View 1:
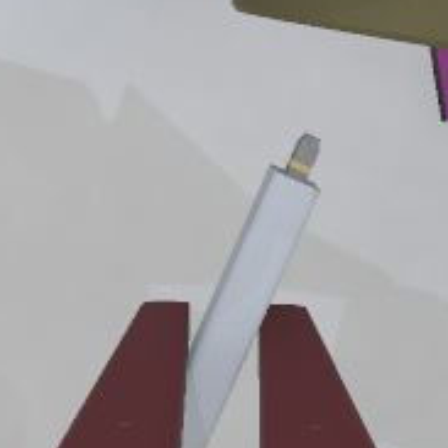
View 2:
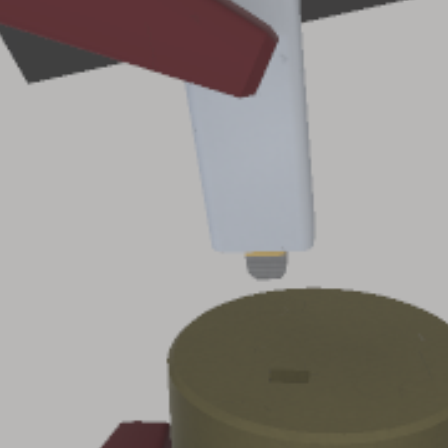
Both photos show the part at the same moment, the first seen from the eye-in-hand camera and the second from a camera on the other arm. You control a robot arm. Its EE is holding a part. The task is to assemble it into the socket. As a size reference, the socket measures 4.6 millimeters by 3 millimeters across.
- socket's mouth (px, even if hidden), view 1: (333, 27)
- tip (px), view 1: (313, 135)
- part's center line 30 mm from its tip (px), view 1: (216, 353)
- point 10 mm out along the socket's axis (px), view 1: (320, 109)
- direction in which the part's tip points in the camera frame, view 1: [0.41, -0.90, -0.12]
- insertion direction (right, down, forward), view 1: [0.16, -0.95, -0.25]
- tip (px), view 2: (268, 274)
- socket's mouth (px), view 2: (289, 376)
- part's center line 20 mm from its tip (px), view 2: (249, 110)
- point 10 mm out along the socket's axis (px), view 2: (291, 298)
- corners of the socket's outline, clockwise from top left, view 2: (270, 369), (309, 370), (308, 383), (268, 382)
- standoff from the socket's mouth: 13 mm
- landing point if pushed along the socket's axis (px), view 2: (268, 378)
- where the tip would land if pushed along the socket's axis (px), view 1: (329, 27)

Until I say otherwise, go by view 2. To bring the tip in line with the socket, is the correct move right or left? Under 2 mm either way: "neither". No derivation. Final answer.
right

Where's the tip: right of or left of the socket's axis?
left

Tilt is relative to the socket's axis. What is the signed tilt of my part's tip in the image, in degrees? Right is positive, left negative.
5.3°

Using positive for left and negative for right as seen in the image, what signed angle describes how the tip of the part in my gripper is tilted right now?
-5.3°

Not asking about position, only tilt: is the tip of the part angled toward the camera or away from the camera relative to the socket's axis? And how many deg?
away, 15.4 deg

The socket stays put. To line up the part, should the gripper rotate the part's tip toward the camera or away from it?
Rotate the tip 15.4° toward the camera.

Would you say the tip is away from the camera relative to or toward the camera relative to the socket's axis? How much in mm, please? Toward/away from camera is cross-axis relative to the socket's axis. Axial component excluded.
toward, 1 mm

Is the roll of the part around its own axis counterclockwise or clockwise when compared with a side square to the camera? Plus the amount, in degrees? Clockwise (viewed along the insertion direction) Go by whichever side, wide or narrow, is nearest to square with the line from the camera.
Unclear from this view: somewhere between 20.0 deg clockwise and 11.0 deg counterclockwise. A closer look or another angle would help.
